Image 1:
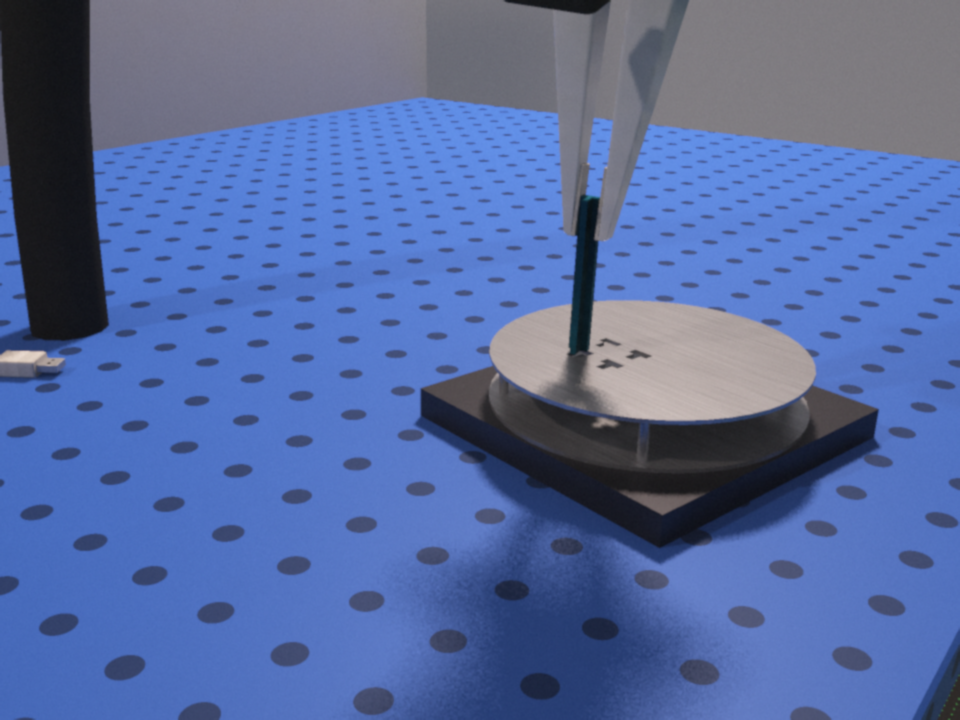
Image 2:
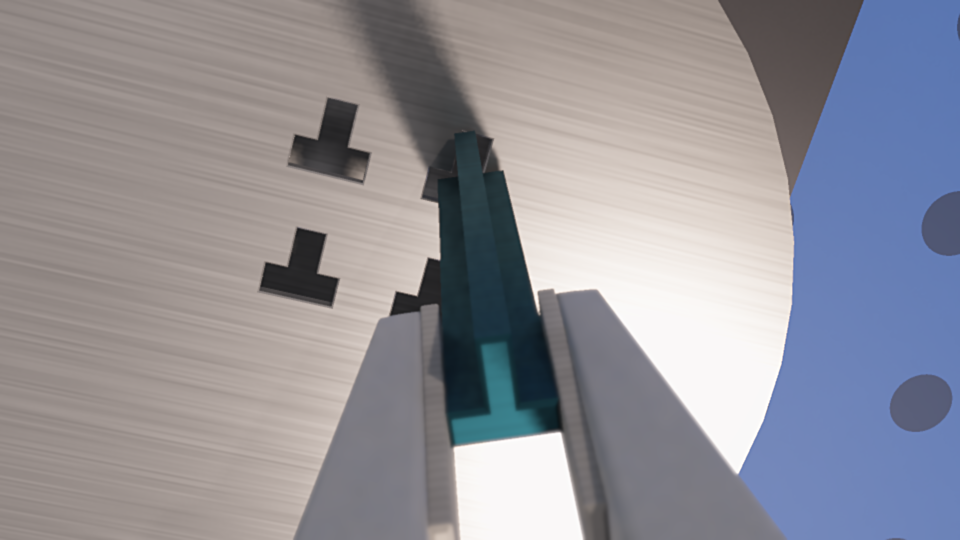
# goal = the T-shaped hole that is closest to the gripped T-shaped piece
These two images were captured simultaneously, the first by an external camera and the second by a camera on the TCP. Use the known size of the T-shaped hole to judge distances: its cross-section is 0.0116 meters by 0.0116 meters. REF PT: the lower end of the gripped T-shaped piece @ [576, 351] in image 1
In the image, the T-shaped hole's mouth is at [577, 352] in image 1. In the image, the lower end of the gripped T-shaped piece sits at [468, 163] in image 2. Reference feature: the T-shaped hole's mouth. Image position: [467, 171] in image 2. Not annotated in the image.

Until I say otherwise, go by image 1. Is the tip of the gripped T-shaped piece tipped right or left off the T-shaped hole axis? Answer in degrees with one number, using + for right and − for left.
-2
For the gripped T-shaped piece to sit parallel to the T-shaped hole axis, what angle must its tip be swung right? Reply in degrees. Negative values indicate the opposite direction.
2
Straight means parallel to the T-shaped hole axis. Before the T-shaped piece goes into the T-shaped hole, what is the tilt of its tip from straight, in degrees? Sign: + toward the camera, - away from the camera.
-2°
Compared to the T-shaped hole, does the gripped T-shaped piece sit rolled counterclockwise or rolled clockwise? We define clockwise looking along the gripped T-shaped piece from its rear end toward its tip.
Counterclockwise
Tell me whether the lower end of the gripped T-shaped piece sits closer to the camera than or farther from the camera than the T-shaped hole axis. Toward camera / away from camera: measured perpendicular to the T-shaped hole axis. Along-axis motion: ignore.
Closer
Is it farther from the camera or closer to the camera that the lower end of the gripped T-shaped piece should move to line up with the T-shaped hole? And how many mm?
1.3 mm farther
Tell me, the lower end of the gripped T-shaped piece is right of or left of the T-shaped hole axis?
Left
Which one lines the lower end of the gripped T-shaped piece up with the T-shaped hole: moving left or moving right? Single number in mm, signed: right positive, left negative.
0.8
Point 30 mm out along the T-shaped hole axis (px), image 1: [580, 297]
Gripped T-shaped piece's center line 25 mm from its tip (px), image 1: [580, 305]
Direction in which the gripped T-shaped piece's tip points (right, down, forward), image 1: [-0.04, 0.91, 0.41]
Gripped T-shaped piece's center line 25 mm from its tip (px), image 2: [475, 210]
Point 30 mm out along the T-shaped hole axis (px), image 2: [485, 233]
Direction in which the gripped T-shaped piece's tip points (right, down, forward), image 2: [-0.04, -0.33, 0.94]
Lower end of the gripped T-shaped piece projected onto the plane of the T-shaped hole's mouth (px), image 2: [468, 161]
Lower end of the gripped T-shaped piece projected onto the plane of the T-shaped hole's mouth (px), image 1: [576, 353]
